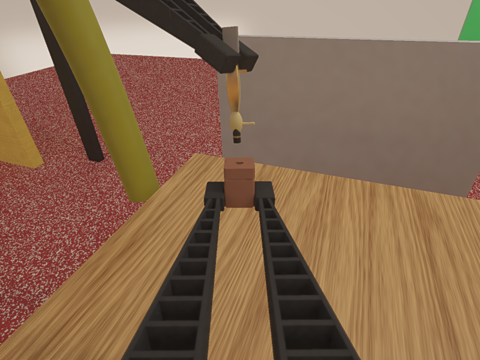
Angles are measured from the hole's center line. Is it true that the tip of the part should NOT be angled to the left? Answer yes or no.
no

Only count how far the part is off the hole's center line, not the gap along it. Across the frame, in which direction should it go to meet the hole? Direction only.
right

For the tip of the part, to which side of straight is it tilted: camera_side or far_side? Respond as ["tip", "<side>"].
["tip", "camera_side"]

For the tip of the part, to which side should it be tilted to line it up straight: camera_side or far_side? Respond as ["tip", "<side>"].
["tip", "far_side"]

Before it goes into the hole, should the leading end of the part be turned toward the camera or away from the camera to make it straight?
away
